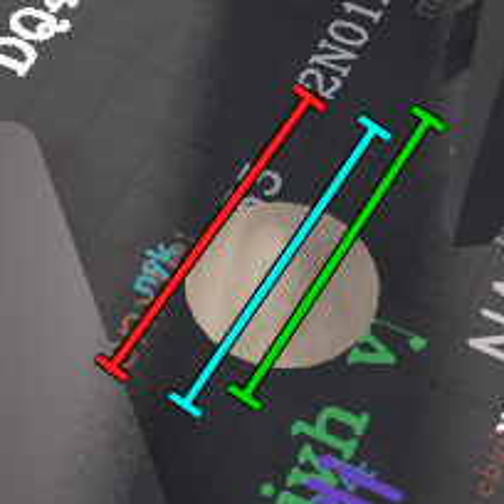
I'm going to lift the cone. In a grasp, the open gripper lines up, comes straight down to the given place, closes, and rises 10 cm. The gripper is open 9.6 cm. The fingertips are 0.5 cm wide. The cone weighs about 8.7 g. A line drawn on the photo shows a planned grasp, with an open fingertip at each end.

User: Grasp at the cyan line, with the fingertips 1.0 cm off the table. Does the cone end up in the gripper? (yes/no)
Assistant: no
